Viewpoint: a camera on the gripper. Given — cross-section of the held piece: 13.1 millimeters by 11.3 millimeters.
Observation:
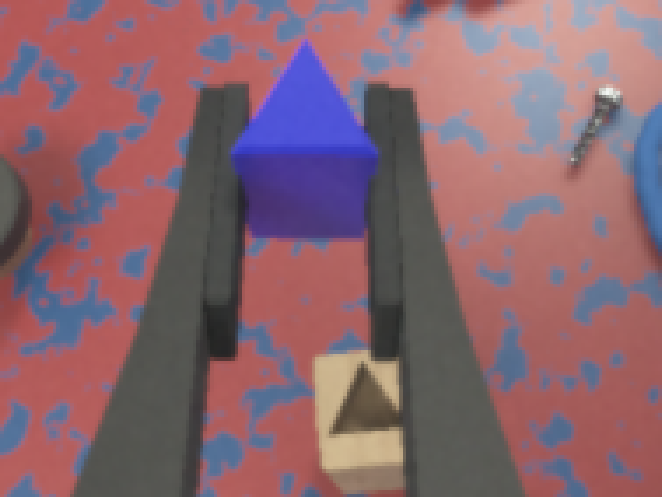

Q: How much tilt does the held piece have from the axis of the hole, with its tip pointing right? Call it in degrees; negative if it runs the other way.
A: -6.7

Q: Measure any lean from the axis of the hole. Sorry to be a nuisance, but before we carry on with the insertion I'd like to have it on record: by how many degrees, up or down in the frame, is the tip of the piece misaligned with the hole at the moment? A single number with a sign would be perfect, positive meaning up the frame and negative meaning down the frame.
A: +5.7°

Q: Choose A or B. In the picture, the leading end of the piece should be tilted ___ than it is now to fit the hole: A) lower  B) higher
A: A
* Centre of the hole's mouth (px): (366,407)

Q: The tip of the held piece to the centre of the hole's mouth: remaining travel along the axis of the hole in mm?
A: Hard to tell when looking along the axis: roughly 83 to 104 mm. A side view would settle it.

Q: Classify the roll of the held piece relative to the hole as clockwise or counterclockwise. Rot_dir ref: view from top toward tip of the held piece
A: Clockwise

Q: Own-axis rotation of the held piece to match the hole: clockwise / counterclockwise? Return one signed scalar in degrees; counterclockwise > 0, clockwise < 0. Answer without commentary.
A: 5.3
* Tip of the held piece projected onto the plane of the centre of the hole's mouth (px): (361,366)
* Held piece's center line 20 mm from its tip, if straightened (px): (283,138)
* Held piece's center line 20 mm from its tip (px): (306,156)

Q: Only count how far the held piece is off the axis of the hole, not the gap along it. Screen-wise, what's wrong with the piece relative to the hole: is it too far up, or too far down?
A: It's too far up on the screen.

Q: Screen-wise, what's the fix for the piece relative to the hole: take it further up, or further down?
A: Take it further down on the screen.
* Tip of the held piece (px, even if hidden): (307,209)
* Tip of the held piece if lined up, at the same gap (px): (314,273)
